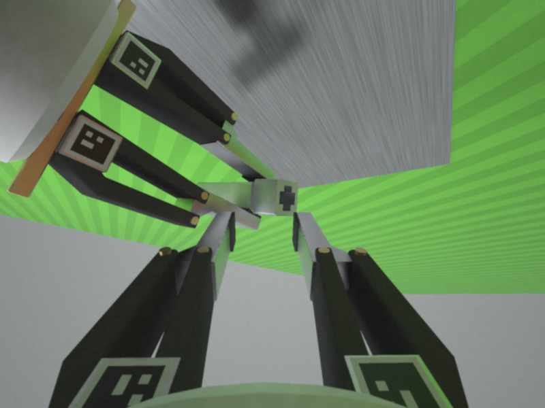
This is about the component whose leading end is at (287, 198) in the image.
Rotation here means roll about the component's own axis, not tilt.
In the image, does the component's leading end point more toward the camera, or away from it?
Toward

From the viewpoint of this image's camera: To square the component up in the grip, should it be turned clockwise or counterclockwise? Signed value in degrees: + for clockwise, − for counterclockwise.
20

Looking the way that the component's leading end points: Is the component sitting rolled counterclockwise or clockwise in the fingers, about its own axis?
Clockwise

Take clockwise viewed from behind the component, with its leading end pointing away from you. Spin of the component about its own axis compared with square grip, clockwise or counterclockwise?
Clockwise

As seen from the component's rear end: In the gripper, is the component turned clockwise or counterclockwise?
Clockwise
